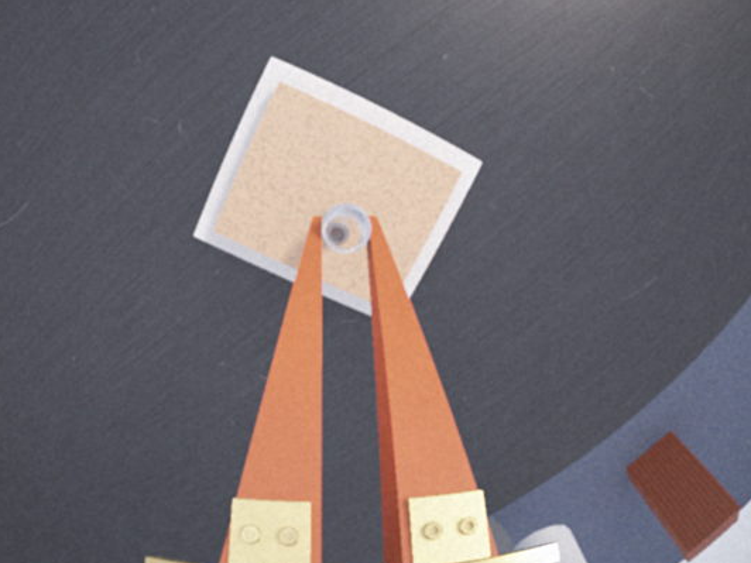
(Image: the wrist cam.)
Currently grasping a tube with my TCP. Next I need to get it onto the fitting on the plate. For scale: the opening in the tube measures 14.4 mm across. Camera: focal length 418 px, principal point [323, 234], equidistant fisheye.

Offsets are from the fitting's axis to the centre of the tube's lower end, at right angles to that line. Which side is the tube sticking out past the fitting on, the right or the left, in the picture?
right
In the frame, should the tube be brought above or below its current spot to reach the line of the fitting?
Below
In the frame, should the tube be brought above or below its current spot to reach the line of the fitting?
Below
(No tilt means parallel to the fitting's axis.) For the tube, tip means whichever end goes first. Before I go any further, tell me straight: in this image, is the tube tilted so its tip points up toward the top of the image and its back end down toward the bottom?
No
